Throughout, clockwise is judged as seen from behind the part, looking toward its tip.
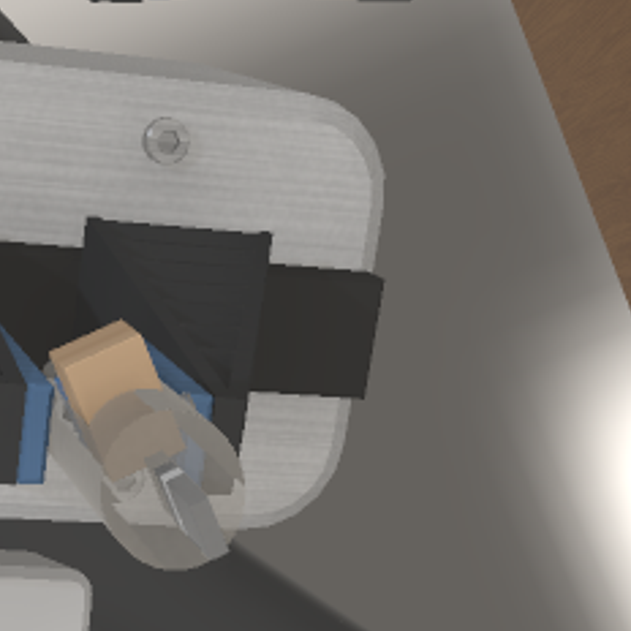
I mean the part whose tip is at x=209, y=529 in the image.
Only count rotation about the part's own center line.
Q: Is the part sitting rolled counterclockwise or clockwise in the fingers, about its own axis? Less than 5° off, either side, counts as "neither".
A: clockwise
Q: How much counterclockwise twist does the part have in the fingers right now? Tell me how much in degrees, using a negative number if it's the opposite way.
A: -29
